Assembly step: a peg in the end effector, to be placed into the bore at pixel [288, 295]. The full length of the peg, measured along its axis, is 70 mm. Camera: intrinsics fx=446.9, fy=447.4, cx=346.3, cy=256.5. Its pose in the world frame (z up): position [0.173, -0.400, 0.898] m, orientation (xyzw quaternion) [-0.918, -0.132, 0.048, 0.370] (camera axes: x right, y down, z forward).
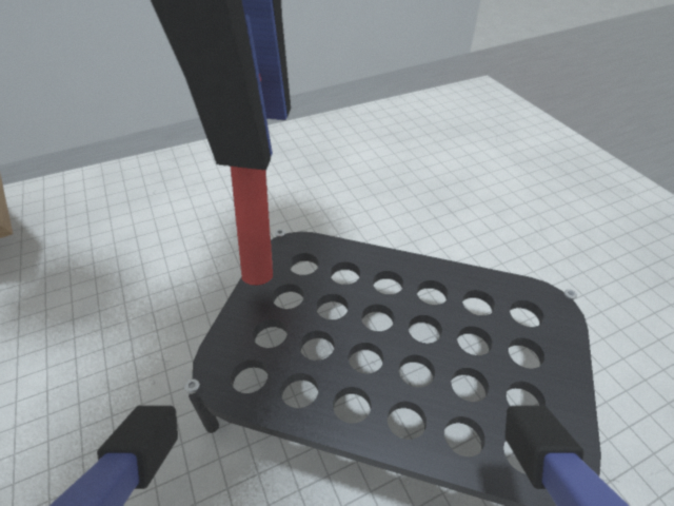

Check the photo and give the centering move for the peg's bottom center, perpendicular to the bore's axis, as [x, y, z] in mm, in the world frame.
[10.5, 1.6, 0.0]
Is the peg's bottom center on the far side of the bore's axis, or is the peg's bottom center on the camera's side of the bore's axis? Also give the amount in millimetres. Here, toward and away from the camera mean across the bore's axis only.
far side, 3.9 mm
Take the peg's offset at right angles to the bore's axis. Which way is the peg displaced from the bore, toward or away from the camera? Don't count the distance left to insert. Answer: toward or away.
away
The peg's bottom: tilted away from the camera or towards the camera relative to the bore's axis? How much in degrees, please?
towards, 14.2 deg
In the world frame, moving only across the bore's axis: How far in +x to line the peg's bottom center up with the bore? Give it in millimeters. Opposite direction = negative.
10.5
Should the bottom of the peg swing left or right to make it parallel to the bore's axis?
right
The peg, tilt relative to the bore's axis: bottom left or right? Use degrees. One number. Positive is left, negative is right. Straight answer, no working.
4.9
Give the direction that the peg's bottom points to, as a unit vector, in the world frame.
[0.05, -0.26, -0.97]
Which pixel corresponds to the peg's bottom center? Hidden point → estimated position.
(257, 278)
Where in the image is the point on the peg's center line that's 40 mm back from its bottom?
(248, 173)
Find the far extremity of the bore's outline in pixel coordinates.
(285, 284)
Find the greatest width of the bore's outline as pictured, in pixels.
32 px
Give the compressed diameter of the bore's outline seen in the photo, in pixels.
24 px
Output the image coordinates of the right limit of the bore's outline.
(303, 293)
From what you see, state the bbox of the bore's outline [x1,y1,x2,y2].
[272, 283, 304, 308]
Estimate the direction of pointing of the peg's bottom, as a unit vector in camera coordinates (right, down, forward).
[-0.03, 0.85, 0.52]
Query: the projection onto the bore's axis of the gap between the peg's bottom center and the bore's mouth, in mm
8.3 mm
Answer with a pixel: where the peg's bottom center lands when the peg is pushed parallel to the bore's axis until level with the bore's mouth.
(260, 292)
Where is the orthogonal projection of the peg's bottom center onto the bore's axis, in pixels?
(286, 281)
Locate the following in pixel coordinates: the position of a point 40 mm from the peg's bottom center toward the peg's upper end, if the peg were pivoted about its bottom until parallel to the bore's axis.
(239, 190)
